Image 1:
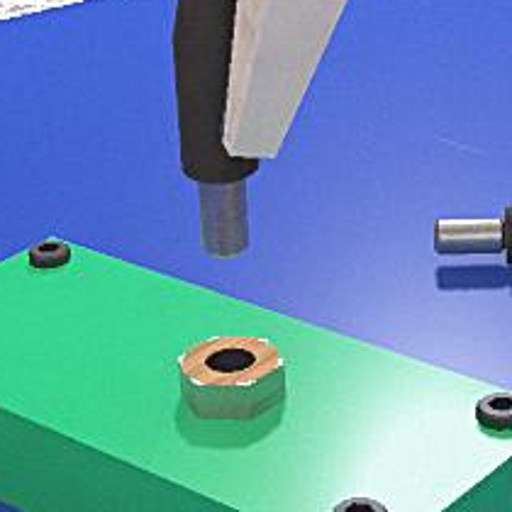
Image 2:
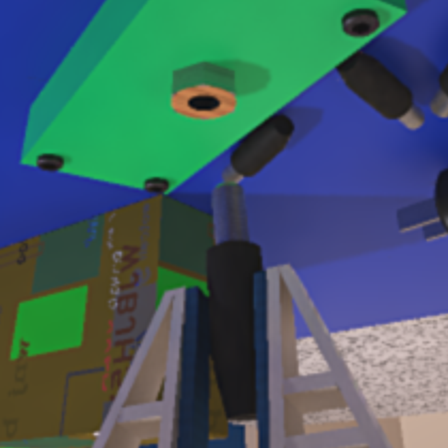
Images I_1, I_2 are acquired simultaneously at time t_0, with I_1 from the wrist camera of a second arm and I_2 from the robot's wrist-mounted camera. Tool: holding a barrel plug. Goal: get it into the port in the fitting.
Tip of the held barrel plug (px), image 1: (225, 249)
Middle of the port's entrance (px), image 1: (230, 360)
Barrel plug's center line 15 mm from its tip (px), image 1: (218, 133)
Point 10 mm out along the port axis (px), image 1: (223, 287)
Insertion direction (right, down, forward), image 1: [0.08, 0.90, 0.43]
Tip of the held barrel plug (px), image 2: (227, 186)
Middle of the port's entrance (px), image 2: (203, 102)
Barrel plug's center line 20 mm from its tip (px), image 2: (238, 310)
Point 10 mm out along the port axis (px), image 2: (203, 152)
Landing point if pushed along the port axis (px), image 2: (226, 98)
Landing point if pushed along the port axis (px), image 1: (237, 378)
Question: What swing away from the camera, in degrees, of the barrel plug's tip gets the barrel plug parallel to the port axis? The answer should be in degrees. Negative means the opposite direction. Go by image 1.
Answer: -5
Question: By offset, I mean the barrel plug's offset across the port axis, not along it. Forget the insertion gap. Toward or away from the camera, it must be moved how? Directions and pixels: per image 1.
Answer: Away from the camera
